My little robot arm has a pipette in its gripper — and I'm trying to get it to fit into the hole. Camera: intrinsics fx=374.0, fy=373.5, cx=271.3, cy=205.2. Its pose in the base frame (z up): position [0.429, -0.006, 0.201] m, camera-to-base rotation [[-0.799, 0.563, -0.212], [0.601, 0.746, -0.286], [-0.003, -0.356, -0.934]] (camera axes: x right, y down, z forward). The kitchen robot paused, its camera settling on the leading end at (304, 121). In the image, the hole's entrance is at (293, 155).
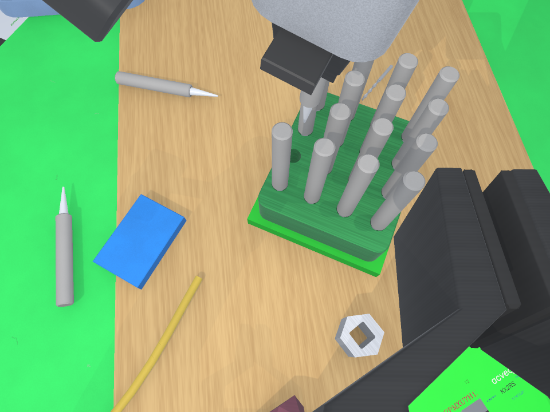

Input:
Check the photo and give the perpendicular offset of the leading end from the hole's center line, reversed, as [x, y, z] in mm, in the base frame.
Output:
[2.4, -4.7, 0.0]
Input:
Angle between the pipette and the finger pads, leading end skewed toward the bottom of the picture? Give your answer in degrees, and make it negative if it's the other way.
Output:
0
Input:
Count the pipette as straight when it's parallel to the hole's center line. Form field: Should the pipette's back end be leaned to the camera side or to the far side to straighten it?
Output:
The back end should be leaned 5° to the far side.
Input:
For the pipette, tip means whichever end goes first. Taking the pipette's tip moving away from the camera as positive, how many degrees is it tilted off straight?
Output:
5°
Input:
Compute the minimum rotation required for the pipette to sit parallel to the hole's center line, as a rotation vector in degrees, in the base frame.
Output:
[5, -1, 0]
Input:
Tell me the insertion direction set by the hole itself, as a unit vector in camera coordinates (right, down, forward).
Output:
[0.00, 0.36, 0.93]
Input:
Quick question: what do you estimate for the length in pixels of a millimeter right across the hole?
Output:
1.3
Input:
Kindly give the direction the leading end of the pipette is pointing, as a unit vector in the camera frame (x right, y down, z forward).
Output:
[-0.03, 0.27, 0.96]
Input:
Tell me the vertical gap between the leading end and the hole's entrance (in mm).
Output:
49 mm
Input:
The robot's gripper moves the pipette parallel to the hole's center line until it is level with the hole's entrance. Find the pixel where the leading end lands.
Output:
(299, 158)
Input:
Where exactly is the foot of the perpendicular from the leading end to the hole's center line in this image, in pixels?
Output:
(296, 118)
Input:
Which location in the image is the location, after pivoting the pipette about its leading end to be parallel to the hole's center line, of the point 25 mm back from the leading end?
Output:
(307, 97)
